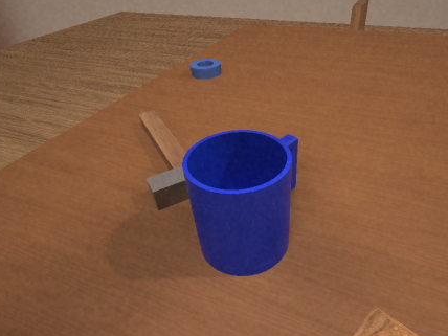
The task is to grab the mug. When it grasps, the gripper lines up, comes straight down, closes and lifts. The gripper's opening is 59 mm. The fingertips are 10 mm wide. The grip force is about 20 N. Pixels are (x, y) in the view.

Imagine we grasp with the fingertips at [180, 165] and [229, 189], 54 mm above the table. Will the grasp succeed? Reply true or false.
true
